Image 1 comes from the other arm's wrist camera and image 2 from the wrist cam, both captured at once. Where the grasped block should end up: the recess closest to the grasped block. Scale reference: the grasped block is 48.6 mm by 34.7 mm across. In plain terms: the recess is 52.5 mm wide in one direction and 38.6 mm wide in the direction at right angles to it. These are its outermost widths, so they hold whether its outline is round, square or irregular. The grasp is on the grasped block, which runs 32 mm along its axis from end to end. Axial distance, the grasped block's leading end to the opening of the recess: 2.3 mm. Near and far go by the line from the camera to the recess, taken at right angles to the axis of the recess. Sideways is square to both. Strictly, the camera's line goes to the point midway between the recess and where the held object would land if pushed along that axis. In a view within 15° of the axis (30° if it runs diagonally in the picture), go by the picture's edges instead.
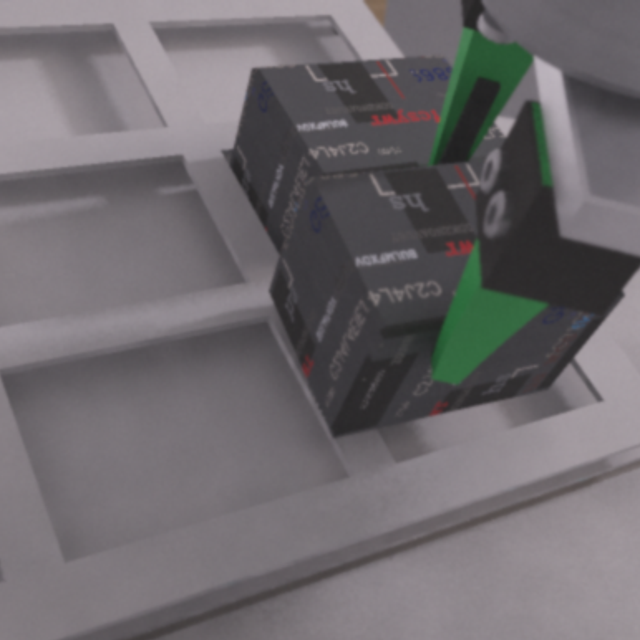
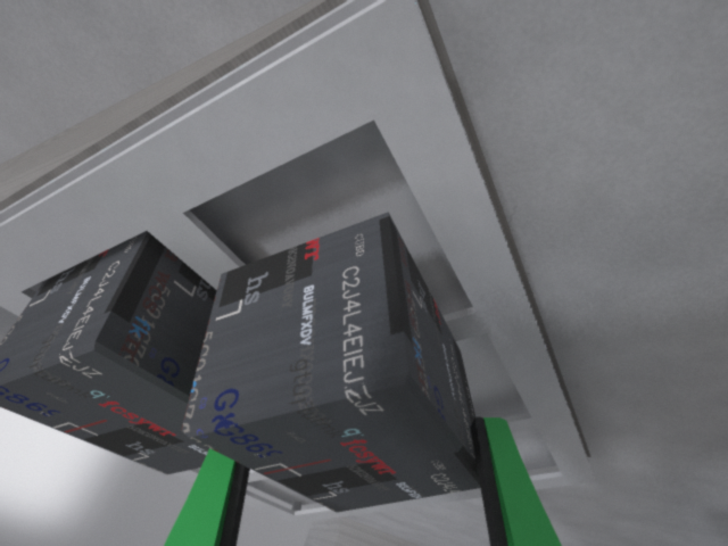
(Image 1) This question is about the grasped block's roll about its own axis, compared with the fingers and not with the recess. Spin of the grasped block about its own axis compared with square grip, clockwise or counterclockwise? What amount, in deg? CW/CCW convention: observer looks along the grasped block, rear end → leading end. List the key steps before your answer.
Across its leading end, its midline runs from [376, 281] to [442, 411]
Square in the fingers, that would run from [409, 282] to [407, 411]
So it's rolled about 26° counterclockwise
Answer: counterclockwise, 26 degrees
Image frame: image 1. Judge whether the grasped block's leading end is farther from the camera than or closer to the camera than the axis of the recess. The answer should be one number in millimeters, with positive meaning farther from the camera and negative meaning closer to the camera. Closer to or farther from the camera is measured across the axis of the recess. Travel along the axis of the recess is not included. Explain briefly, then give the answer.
Image 1: leading end at [408, 343], recess at [459, 354]
Image 2: leading end at [355, 313], recess at [346, 268]
Let g be the gap along the axis, d the offset away from image 1's camera, and s the offset to the right in image 1
s ≈ -10.1 mm
In image 1 it looks -3.3 mm out along the axis: 0.71 g + 0.71 d + 0.03 s = -3.3
In image 2 it looks 9.9 mm out along the axis: 0.72 g - 0.26 d - 0.64 s = 9.9
Solving: g = 2.4 mm, d = -6.6 mm
Answer: -6.6
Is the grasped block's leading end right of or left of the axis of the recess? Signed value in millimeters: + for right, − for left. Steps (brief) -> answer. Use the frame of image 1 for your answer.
Leading end at [408, 343], recess at [459, 354]
Gap along the axis ≈ 2.3 mm
Pushed straight in, it lands at [404, 350]
Its miss has a component of 49.5 px left
Scale that way ≈ 4.9 px/mm
Offset = 49.5 / 4.9 = 10.1 mm
Answer: -10.1
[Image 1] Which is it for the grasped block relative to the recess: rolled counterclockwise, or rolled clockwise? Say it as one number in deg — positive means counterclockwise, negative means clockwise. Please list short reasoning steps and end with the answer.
Across its leading end, its midline runs from [376, 281] to [442, 411]
Matched to the recess, that would run from [372, 281] to [446, 410]
So it's rolled about 3° clockwise
Answer: -3
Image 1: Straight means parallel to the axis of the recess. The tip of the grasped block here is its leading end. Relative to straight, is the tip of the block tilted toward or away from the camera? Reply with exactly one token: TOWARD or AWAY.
AWAY
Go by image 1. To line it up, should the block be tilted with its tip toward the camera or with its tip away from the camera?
Tilt it 3° with its tip toward the camera.
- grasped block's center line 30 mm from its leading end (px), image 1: [463, 243]
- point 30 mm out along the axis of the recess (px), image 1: [520, 254]
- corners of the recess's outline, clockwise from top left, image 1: [308, 307], [509, 267], [604, 400], [396, 463]
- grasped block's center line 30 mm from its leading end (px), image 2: [360, 451]
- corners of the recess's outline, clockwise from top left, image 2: [182, 212], [374, 119], [476, 312], [331, 354]
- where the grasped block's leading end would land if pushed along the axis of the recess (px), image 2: [356, 305]
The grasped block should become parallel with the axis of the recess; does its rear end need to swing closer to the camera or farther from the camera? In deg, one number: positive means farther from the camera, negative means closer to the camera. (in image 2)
0
